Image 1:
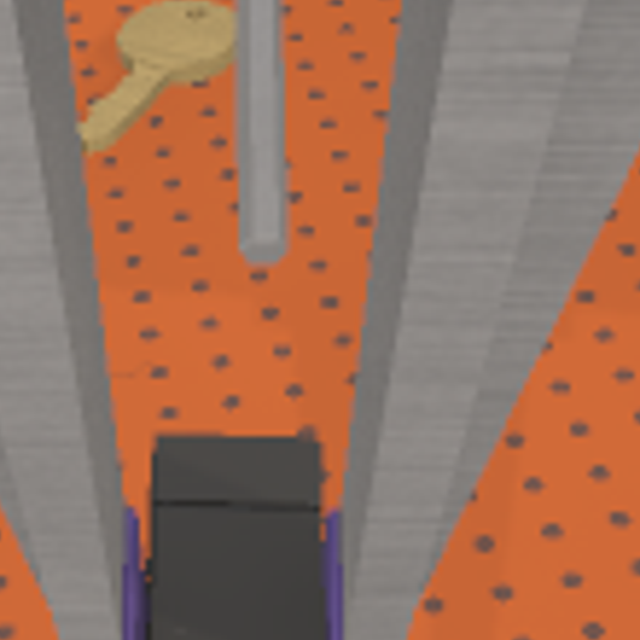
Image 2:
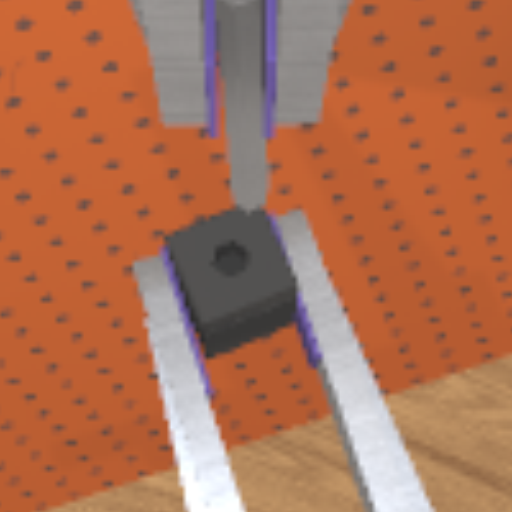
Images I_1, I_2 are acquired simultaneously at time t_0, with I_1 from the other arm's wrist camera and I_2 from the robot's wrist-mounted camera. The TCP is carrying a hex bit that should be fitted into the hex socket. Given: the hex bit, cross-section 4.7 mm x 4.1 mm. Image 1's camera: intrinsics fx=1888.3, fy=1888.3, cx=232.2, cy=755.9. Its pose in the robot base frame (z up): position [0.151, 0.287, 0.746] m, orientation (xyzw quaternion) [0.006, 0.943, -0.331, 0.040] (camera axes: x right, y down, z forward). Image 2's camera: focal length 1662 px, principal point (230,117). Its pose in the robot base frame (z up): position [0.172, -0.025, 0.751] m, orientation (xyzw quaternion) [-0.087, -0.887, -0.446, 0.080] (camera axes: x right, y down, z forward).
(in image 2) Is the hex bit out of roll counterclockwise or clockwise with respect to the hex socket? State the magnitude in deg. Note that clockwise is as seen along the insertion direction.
Unclear from this view: somewhere between 12° clockwise and 23° counterclockwise. A closer look or another angle would help.
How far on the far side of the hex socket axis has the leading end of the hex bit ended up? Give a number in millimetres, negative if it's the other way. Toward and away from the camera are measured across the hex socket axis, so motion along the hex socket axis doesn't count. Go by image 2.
1
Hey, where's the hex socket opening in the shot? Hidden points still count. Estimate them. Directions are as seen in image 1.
(231,474)
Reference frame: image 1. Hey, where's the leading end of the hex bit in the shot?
(263,253)
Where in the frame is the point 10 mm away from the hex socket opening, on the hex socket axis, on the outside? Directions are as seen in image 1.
(230,376)
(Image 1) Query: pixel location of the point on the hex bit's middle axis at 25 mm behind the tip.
(259,45)
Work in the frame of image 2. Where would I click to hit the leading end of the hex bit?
(250,194)
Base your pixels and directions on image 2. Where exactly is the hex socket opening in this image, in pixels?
(230,259)
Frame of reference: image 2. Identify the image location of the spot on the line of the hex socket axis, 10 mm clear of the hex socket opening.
(229,238)
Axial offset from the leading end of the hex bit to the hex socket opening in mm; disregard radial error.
24 mm
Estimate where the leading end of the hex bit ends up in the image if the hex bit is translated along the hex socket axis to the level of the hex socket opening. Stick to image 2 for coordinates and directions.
(251,247)
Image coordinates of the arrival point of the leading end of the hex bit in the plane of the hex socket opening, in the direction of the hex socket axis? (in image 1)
(267,477)
